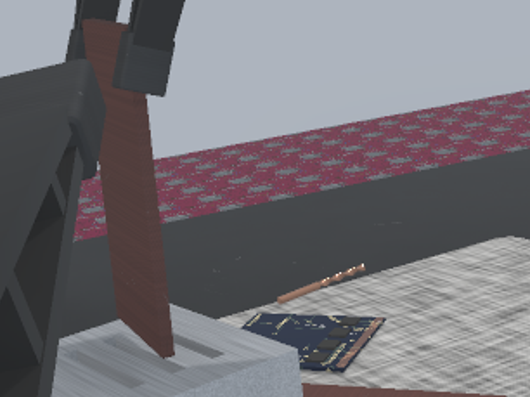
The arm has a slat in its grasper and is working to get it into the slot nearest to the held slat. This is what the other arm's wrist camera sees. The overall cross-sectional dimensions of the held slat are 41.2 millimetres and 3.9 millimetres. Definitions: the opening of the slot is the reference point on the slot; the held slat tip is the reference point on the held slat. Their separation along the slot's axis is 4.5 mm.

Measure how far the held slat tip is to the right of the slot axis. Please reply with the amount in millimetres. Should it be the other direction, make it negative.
1.6
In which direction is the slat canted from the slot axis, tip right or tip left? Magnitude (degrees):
1° left
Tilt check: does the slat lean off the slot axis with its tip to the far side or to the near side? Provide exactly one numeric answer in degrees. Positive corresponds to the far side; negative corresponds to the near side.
2
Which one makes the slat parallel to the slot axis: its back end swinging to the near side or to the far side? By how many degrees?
2° to the far side
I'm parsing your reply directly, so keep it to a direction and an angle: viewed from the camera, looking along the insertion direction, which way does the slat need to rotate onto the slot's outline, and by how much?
counterclockwise 12°
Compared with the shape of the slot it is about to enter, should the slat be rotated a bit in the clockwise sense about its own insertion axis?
No
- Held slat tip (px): (144,335)
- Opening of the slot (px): (142,354)
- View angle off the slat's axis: 69°
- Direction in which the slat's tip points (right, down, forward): [0.10, 0.97, 0.20]
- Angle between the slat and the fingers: 19°
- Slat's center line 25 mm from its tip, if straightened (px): (133,257)
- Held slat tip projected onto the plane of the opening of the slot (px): (146,349)
